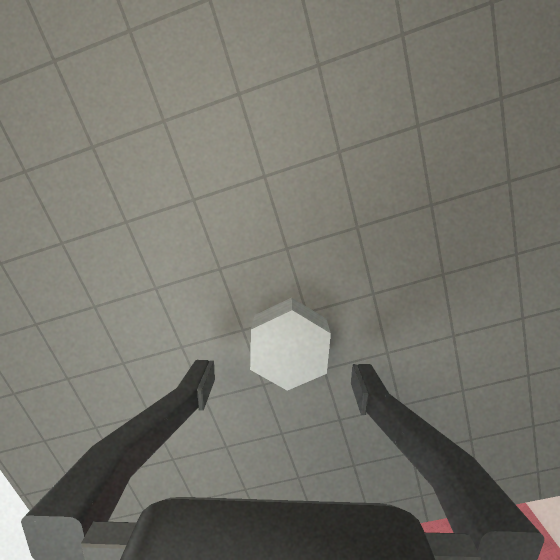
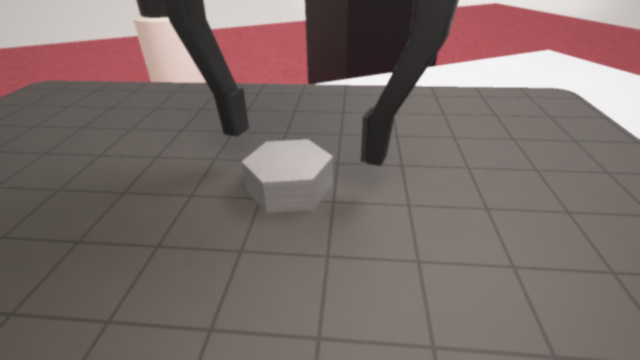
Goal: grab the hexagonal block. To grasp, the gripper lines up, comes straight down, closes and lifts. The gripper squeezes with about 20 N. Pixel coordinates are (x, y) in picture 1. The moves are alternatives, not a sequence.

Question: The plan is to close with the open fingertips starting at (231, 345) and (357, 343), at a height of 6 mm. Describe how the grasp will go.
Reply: It's held firmly, and lifts cleanly.

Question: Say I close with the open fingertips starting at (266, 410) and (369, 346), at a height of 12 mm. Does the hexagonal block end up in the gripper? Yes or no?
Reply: No

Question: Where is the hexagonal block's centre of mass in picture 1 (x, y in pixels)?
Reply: (289, 343)

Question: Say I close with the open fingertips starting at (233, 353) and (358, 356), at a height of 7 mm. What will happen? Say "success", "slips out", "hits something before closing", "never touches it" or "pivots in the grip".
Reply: success

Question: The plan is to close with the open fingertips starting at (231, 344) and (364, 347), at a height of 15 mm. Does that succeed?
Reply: Yes.

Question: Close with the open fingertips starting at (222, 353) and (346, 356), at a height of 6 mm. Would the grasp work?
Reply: Yes
